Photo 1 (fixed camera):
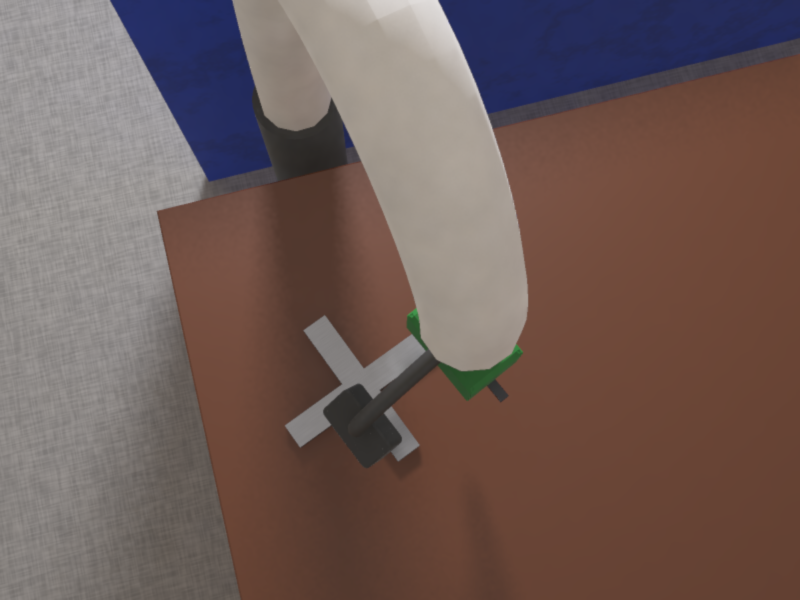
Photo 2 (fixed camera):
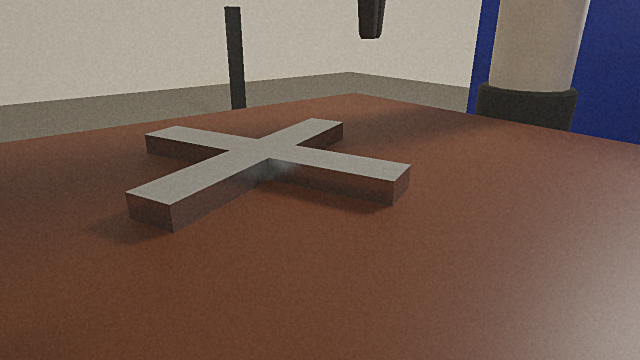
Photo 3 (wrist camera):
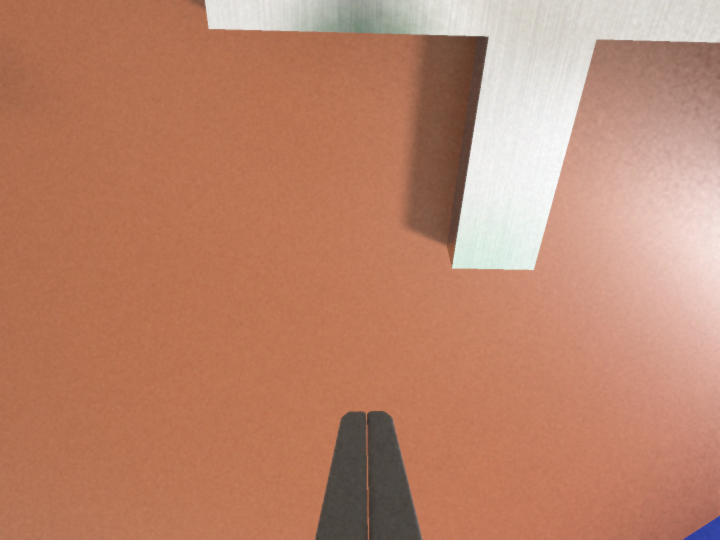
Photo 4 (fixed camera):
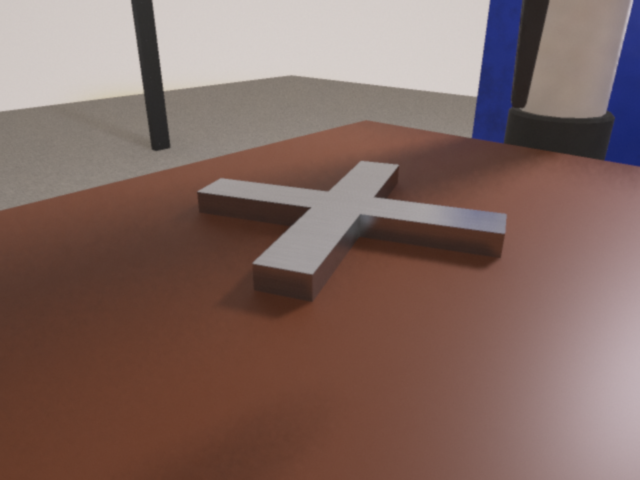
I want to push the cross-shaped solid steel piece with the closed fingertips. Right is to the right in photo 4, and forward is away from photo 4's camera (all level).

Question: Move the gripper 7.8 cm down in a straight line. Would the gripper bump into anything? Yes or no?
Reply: Yes
